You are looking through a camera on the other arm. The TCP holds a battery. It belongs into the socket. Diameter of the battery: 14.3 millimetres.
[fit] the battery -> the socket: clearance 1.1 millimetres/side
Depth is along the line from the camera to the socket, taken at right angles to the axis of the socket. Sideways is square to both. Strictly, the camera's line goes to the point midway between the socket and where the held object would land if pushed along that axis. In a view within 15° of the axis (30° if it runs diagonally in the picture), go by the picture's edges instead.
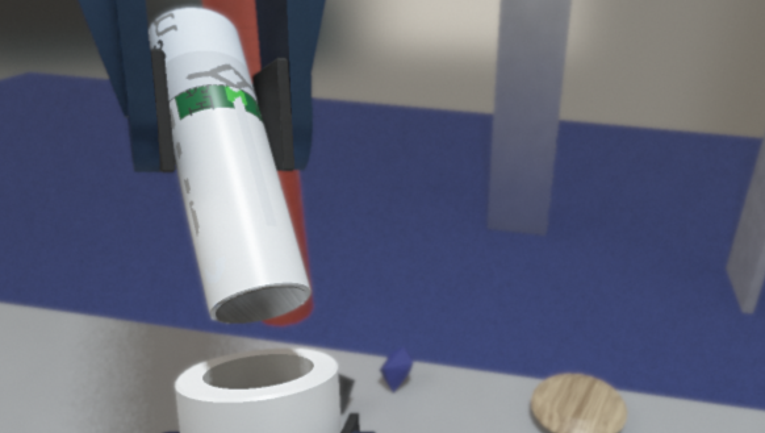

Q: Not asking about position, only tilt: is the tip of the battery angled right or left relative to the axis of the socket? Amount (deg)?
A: 8.8° right

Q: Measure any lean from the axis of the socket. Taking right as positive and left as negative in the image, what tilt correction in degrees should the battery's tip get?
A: -8.8°

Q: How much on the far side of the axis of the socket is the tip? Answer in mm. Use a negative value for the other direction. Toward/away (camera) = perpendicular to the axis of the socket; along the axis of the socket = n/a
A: -5

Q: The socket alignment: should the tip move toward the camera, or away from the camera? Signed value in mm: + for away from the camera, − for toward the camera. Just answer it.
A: +5

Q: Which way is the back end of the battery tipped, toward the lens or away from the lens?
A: Away from the lens

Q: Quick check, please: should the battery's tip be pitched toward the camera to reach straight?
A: No

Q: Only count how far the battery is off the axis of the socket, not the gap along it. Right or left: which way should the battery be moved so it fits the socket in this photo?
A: left

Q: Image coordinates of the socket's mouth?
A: (259, 370)

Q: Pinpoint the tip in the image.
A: (262, 306)

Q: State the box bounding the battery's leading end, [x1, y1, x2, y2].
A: [210, 285, 311, 325]

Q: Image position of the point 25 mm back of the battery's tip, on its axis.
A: (225, 162)

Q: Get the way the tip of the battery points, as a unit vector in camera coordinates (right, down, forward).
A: [0.34, 0.90, -0.29]

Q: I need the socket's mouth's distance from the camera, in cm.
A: 10.2 cm

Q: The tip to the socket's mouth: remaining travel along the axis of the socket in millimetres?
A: 11 mm

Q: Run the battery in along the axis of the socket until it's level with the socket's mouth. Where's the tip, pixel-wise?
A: (267, 379)
